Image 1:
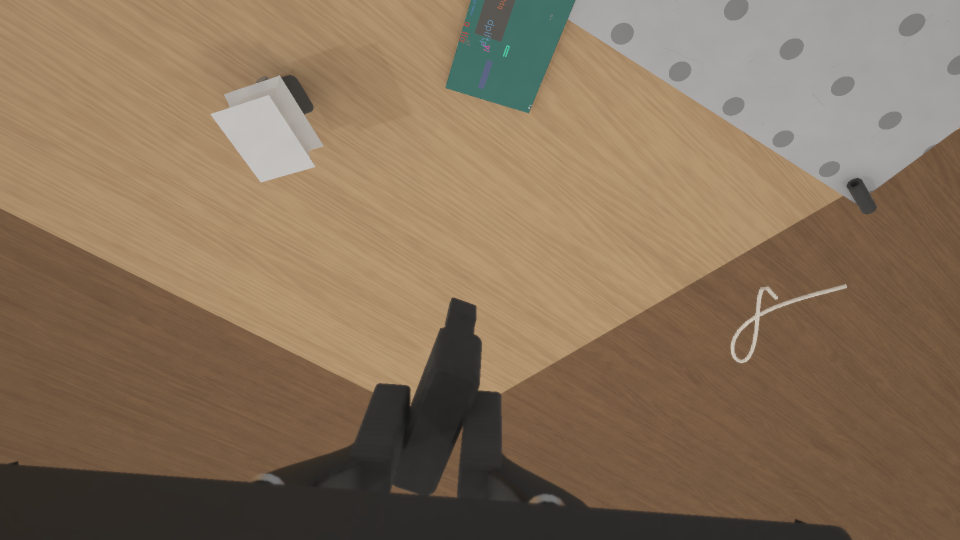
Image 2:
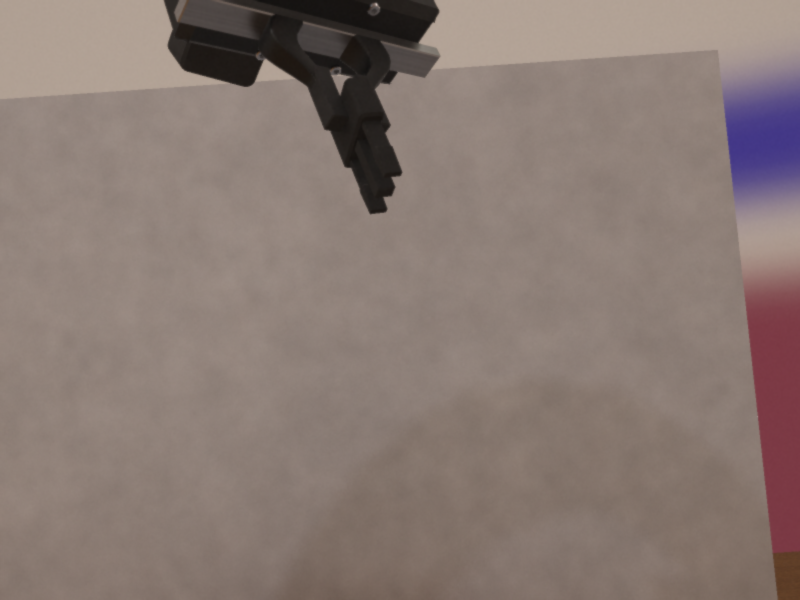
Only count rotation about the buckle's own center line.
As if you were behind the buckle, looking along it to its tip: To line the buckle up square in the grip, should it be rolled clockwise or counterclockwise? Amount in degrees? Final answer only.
Counterclockwise, 17 degrees

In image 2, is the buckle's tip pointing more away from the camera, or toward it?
Toward

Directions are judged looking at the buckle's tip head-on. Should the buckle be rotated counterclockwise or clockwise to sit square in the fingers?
Clockwise
